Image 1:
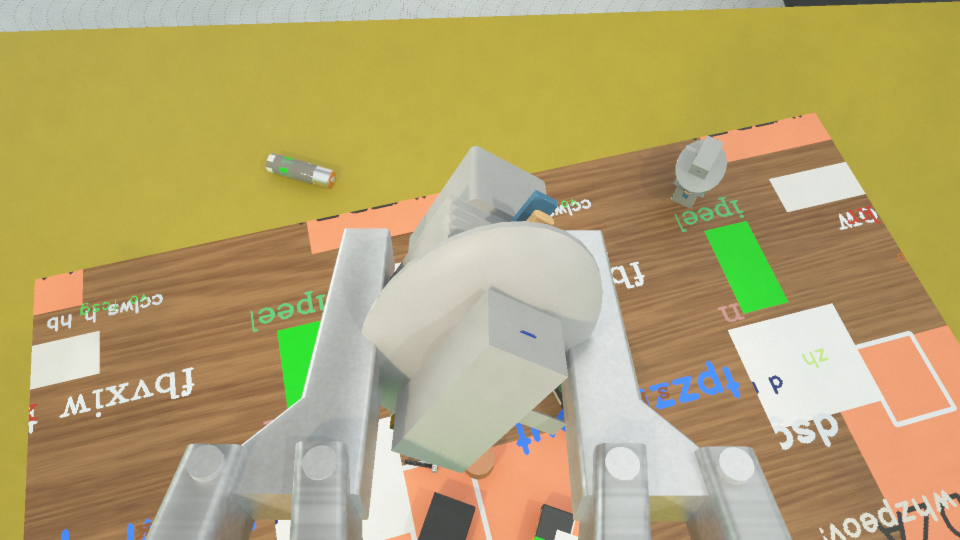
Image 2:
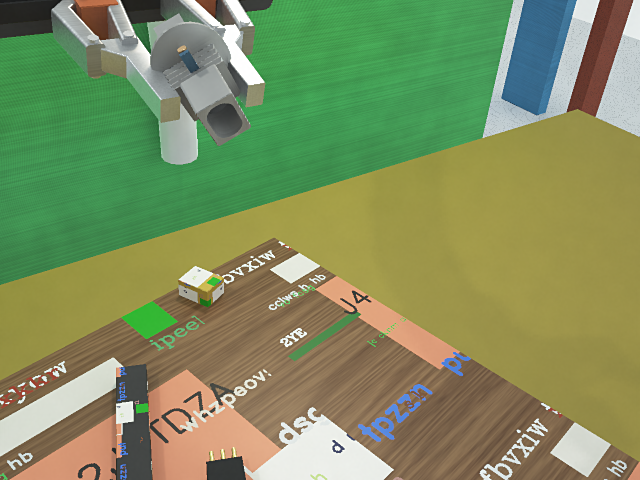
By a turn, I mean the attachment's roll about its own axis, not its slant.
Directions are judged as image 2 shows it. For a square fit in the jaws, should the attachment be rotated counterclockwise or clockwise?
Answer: Clockwise
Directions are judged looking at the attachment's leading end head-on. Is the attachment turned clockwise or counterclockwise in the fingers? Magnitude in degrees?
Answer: Counterclockwise, 30°
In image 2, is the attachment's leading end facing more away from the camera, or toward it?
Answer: Toward
